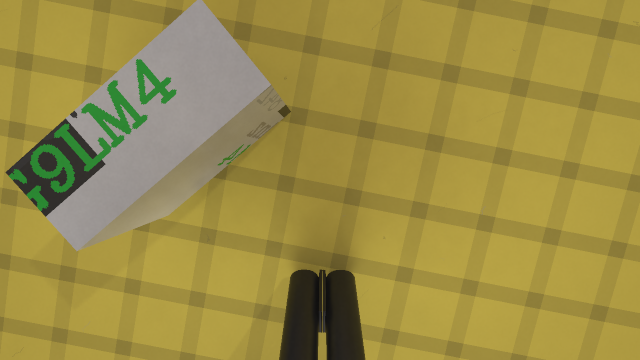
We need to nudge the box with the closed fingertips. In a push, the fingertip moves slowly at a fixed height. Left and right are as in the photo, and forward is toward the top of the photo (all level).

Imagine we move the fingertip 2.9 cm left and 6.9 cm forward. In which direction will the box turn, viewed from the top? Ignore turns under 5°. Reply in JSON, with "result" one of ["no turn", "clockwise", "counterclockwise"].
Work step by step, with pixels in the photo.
The push goes from [322, 279] to [249, 108].
In the photo, it goes mostly up.
The center of mass is at [180, 135]. Projected to the push's height, it's at [202, 138].
The push's line passes right of the center of mass.
Pushing up, right of the center of mass, turns it counterclockwise.
Answer: {"result": "counterclockwise"}
